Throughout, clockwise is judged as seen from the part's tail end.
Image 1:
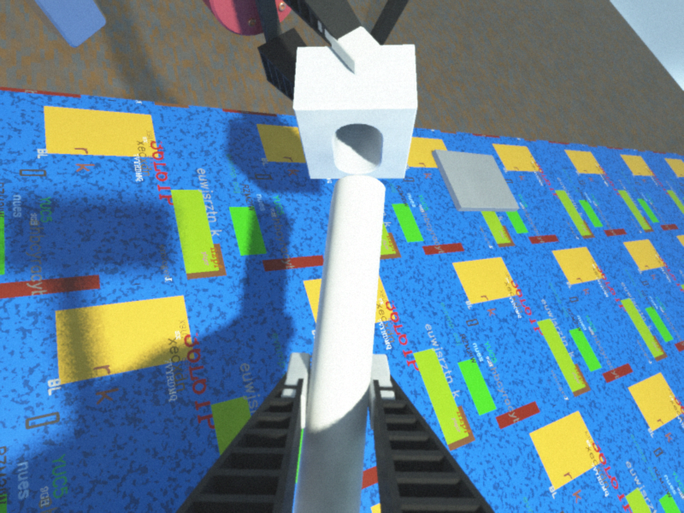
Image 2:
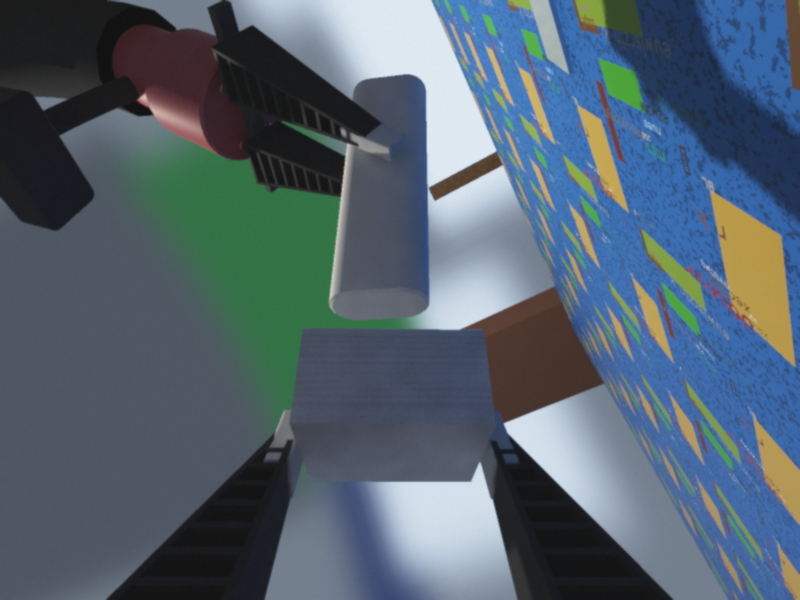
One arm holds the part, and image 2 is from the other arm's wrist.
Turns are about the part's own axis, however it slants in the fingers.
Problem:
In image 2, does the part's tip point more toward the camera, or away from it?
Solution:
toward
